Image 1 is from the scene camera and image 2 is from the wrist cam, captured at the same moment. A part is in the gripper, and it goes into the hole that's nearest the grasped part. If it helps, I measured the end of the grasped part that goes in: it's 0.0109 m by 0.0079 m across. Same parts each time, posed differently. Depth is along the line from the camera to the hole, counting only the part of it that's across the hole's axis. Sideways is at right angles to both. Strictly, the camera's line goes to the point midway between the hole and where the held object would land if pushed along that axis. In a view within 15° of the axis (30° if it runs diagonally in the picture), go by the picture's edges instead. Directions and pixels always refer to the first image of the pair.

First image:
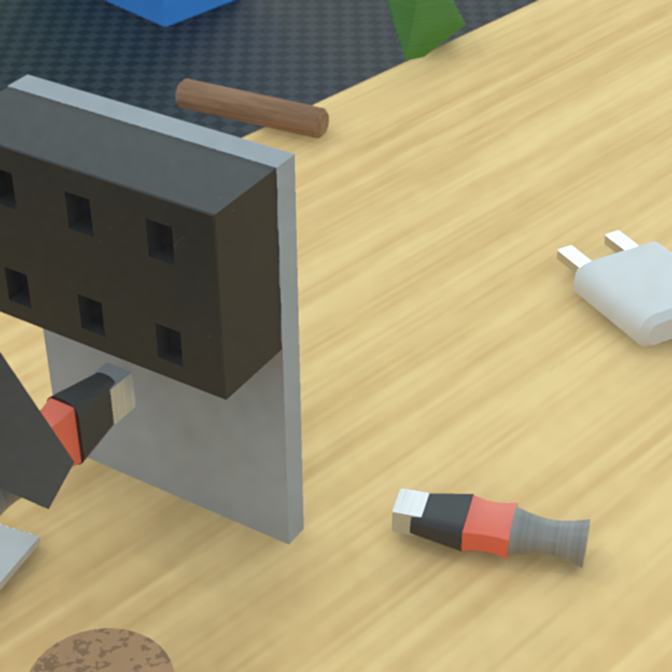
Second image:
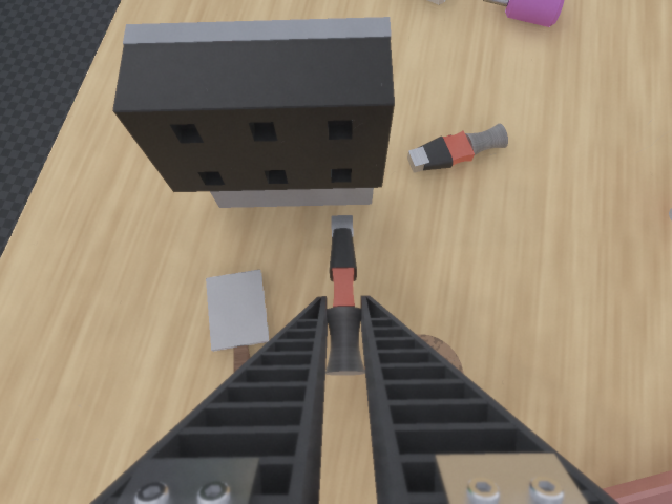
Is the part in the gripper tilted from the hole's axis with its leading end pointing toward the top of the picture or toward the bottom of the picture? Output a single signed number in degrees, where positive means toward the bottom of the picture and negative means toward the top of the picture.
0.0
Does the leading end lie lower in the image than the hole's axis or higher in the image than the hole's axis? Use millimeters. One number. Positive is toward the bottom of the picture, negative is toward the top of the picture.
0.0
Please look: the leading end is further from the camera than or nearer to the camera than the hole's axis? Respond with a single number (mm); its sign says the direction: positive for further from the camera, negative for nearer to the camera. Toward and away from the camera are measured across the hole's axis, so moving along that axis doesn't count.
0.0
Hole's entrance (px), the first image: [169, 344]
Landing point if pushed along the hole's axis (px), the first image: [169, 344]
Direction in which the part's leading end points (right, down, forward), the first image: [0.53, -0.50, 0.69]

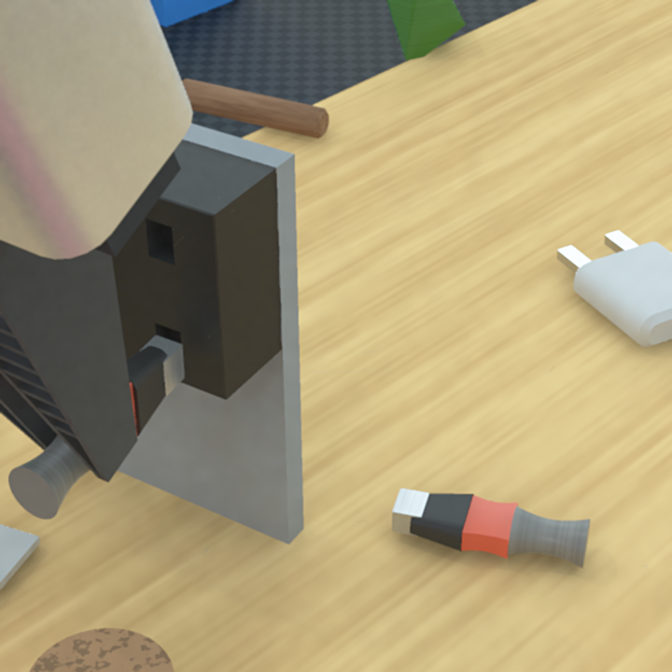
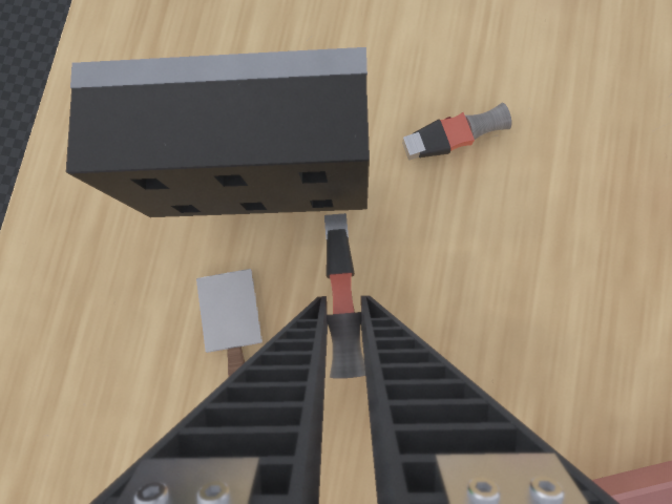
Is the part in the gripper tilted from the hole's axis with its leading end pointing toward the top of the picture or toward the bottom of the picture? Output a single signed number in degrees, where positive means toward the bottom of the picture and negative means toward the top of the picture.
-3.9
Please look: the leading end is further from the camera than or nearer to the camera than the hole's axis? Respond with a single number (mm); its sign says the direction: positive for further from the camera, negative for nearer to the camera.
-4.9
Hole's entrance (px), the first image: [169, 344]
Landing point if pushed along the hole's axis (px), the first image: [184, 344]
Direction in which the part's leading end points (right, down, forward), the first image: [0.48, -0.54, 0.69]

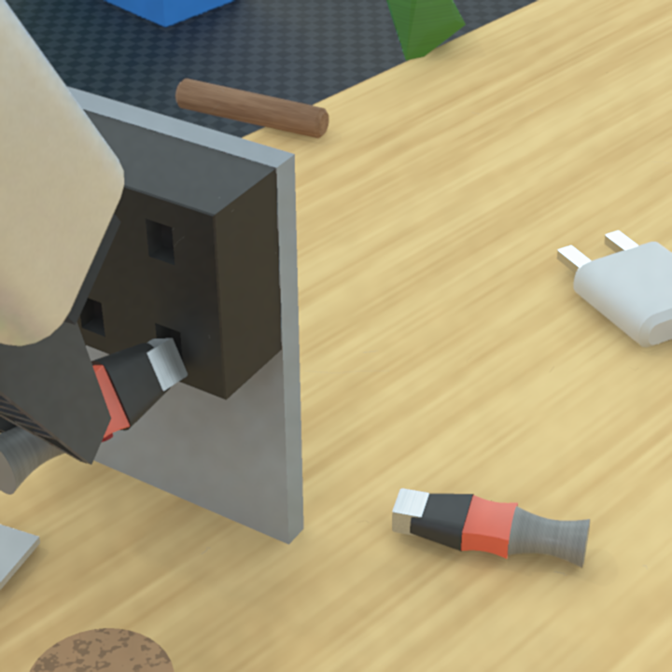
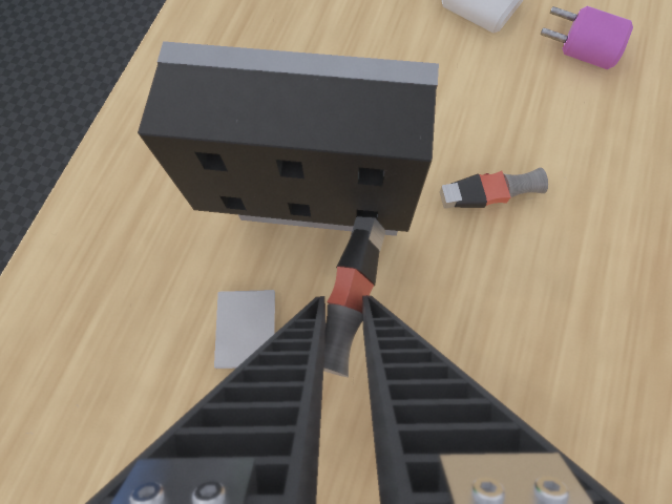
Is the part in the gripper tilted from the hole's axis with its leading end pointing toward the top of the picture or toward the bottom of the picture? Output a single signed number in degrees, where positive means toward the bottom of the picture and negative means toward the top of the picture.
+6.7
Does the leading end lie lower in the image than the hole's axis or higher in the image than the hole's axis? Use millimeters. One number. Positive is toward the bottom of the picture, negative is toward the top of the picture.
+2.7
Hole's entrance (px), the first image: [169, 344]
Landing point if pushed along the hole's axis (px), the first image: [175, 353]
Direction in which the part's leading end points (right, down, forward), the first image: [0.66, -0.45, 0.60]

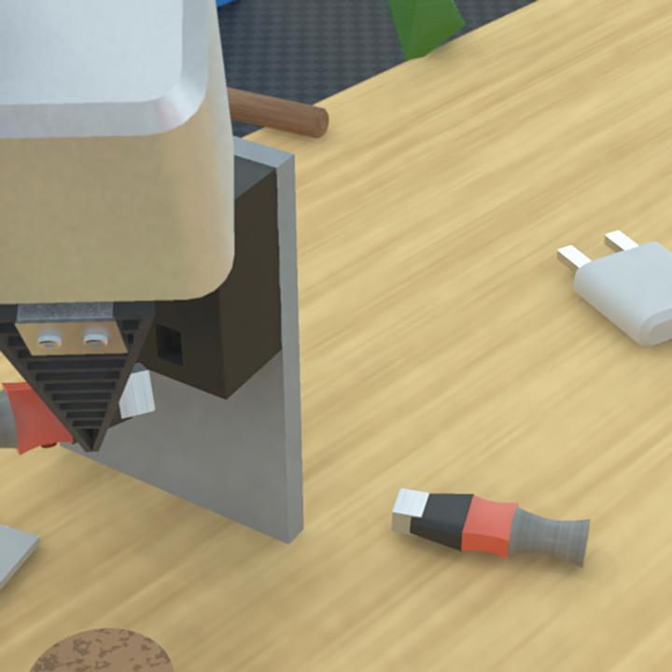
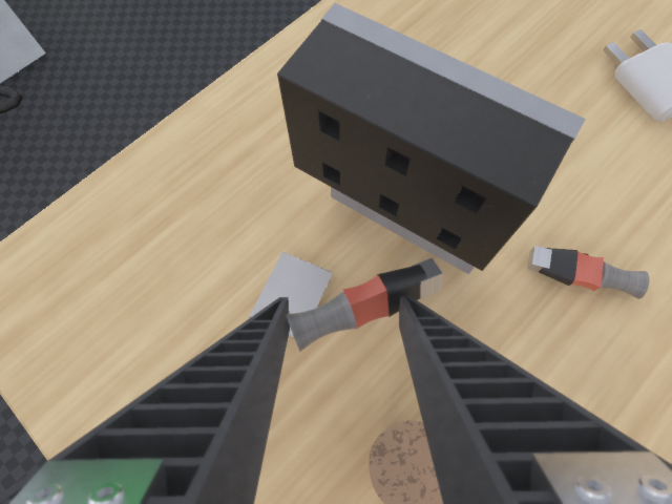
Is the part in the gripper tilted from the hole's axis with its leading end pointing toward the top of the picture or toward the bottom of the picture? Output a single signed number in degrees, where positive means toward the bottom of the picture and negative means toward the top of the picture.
+26.3
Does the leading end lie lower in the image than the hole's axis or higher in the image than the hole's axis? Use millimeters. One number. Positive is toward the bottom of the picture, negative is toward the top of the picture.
+4.6
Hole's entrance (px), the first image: [169, 344]
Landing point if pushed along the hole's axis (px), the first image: [178, 360]
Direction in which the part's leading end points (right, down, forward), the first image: [0.92, -0.22, 0.33]

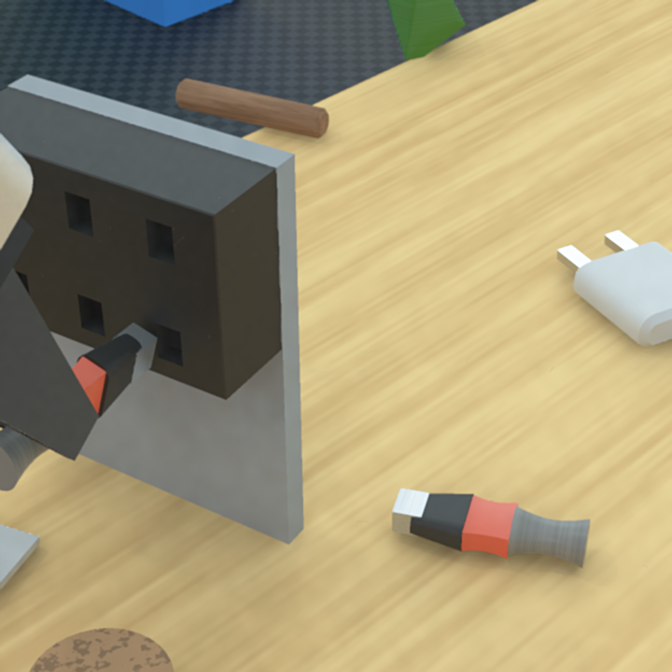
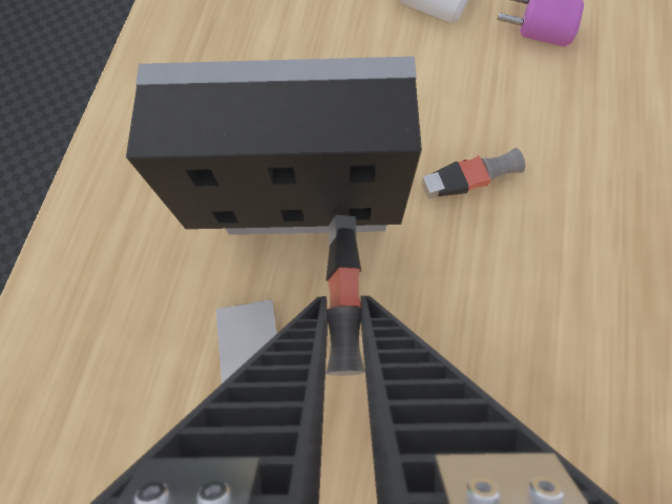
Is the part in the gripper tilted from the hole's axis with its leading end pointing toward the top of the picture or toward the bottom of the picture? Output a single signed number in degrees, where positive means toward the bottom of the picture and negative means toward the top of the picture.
+0.1
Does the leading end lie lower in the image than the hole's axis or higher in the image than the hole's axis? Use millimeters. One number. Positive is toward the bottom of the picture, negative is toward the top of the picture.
-4.4
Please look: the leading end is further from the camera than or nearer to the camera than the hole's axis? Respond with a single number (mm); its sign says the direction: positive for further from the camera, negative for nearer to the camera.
+5.6
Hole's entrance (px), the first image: [169, 344]
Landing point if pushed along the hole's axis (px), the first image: [147, 340]
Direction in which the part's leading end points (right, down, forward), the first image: [0.52, -0.49, 0.70]
